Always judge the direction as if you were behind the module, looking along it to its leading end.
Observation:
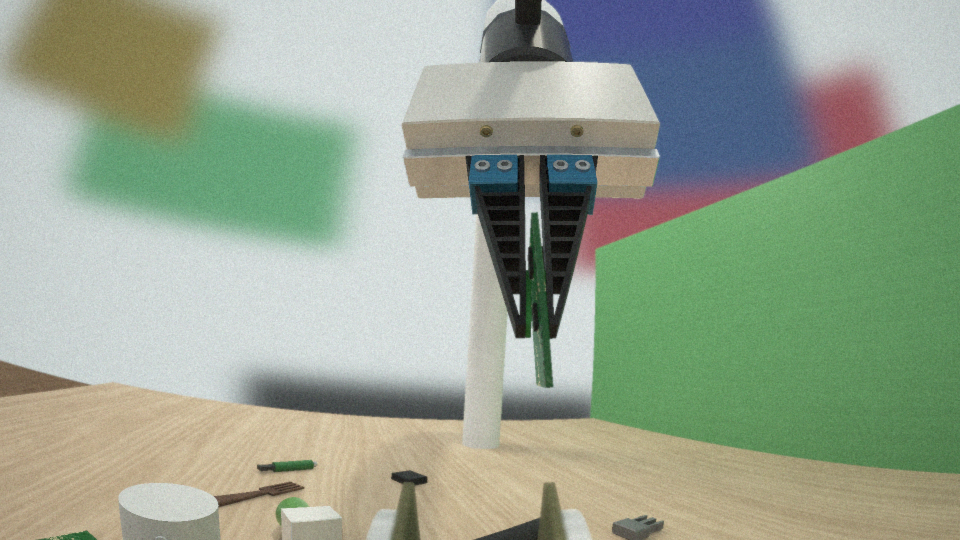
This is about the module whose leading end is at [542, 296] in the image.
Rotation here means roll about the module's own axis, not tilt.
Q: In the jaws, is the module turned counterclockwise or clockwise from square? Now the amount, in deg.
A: Clockwise, 5 deg
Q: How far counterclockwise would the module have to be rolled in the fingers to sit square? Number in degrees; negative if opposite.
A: 5
